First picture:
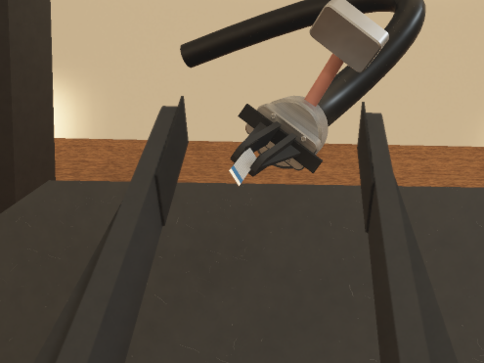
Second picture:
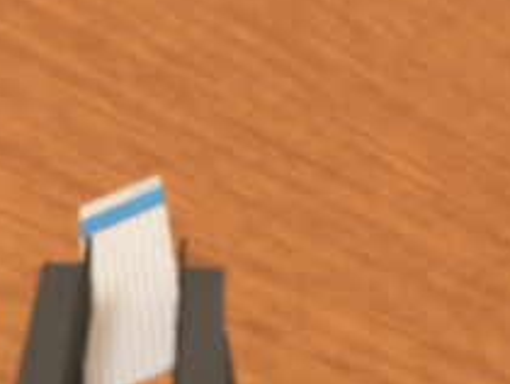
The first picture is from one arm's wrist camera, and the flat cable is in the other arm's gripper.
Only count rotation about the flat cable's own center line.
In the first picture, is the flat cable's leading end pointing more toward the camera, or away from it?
Toward
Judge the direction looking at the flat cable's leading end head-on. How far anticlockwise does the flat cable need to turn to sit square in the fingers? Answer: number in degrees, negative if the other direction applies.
25
